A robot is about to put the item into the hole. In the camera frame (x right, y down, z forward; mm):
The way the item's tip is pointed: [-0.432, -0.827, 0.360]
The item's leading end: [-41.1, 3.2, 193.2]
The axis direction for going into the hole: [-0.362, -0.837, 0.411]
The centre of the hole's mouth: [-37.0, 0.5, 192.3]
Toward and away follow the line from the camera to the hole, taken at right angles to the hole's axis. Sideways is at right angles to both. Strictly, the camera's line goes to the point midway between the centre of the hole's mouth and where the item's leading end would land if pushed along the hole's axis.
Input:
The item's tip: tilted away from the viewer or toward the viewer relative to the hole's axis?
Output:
Toward

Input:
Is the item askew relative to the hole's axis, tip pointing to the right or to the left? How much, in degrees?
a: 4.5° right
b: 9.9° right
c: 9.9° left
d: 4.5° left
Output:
d

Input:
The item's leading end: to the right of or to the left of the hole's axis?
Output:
Left

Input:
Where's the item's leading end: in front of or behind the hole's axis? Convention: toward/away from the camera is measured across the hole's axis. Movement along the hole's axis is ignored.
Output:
Behind
